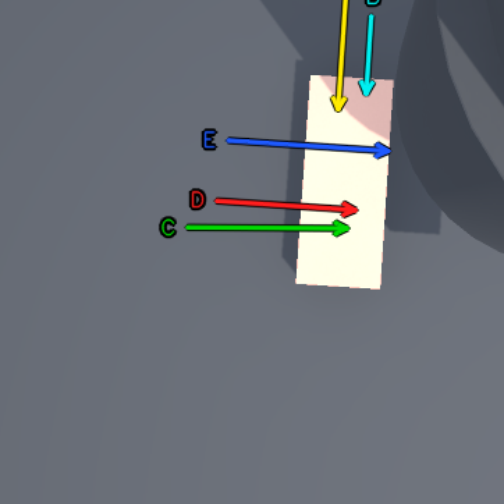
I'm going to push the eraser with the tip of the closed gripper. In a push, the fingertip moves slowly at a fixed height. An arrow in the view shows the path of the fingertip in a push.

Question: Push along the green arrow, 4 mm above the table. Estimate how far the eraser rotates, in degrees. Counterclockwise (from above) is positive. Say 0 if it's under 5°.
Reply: 28
